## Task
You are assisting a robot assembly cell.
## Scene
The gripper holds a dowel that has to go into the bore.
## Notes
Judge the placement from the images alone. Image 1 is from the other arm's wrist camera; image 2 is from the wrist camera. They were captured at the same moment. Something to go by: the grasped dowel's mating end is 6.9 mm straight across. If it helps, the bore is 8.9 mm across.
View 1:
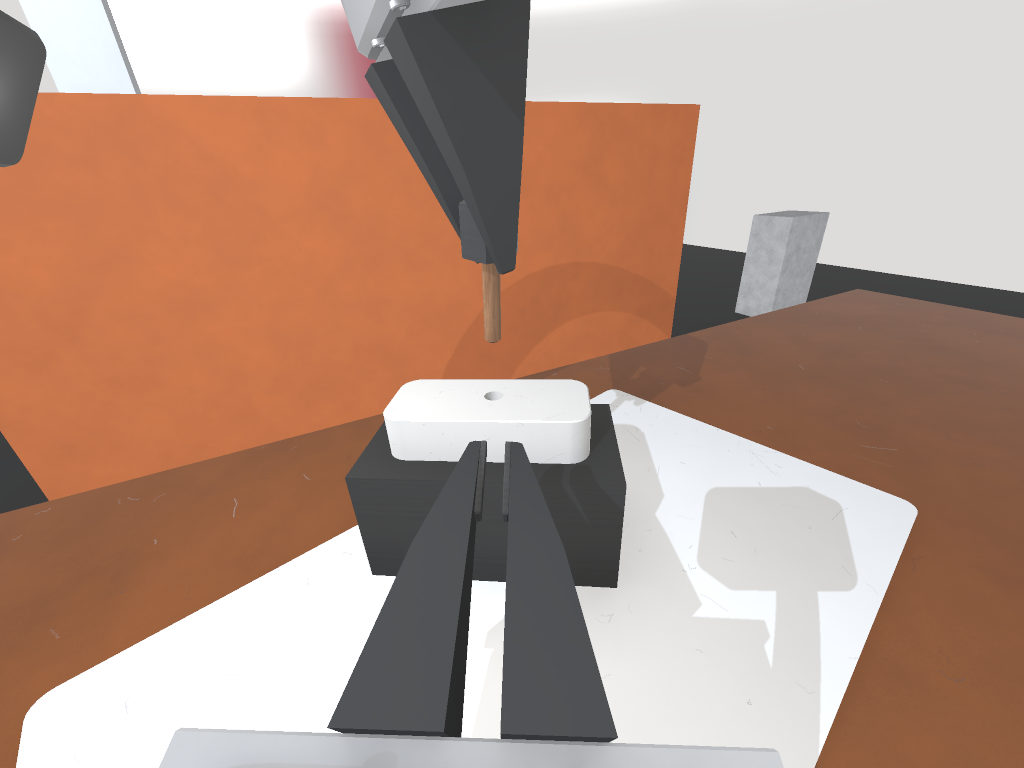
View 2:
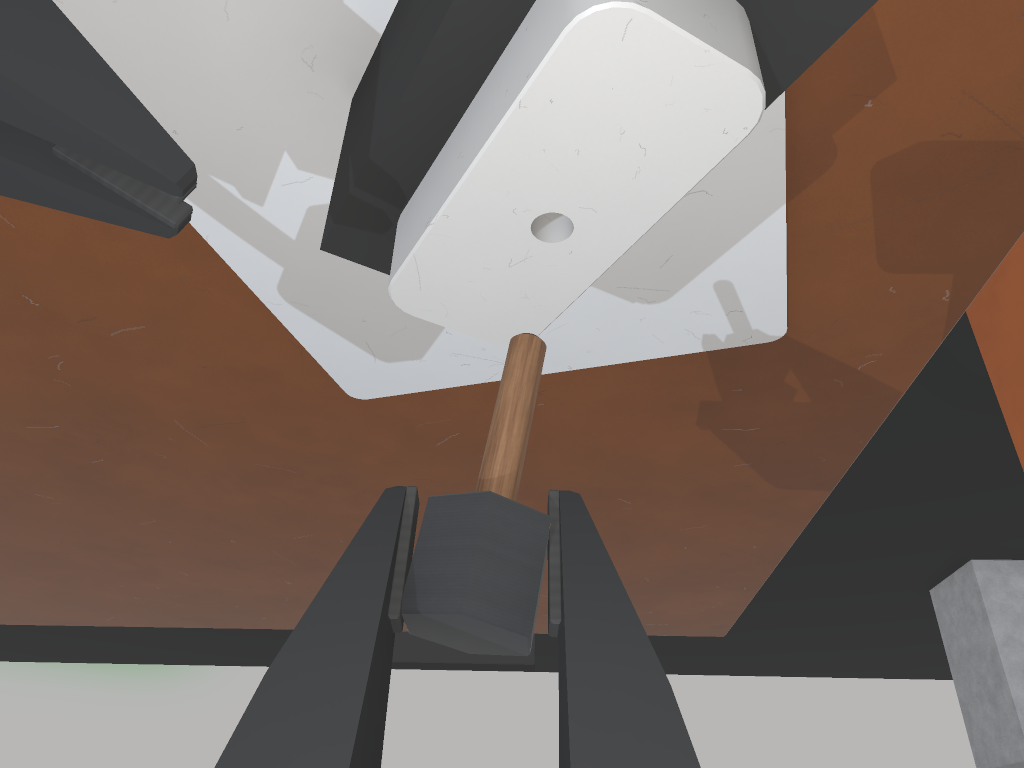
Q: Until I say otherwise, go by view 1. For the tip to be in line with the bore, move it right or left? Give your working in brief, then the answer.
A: Tip at [493, 340], bore at [493, 395]
Gap along the axis ≈ 28.5 mm
Pushed straight in, it lands at [497, 399]
Its miss has a component of 3.3 px right
Scale that way ≈ 2.2 px/mm
Offset = 3.3 / 2.2 = 1.5 mm
So: left

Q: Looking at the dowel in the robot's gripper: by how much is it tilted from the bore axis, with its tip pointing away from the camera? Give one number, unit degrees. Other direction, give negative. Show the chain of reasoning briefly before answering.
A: If it were straight, the dowel would be seen about 70° from end-on
It's seen about 61° from end-on
Its rear end leans 70 - 61 = 9° closer to the camera, so its tip points farther from the camera
So: 9

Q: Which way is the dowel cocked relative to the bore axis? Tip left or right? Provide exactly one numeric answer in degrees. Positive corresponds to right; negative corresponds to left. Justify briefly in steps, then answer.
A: Tip at [493, 340]
30 mm back along its center line: [491, 270]
If it were straight, that would be at [487, 267]
The difference has a component of 3.0 px right
At about 2.61 px/mm, that's 3.0 / 2.61 = 1.1 mm
Its rear end leans asin(1.1 / 30) = 2° that way, so its tip points left
So: -2

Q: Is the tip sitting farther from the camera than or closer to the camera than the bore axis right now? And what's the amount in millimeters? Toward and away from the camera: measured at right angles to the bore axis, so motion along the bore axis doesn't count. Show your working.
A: View 1: tip at [493, 340], bore at [493, 395]
View 2: tip at [529, 340], bore at [552, 228]
Let g be the gap along the axis, d the offset away from view 1's camera, and s the offset to the right in view 1
s ≈ 1.5 mm
In view 1 it looks 23.3 mm out along the axis: 0.88 g + 0.47 d = 23.3
In view 2 it looks -4.3 mm across the axis (right is positive): 0.92 d - 0.38 s = -4.3
Solving: g = 28.6 mm, d = -4.1 mm
So: closer, 4.1 mm
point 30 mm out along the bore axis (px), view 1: [489, 333]
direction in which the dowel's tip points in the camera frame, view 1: [0.00, 0.82, 0.57]
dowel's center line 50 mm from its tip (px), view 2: [472, 603]
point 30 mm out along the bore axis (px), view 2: [552, 347]
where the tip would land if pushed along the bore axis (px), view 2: [531, 227]

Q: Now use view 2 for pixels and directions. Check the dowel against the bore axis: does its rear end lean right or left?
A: left

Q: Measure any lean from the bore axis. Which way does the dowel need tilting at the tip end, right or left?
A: Left
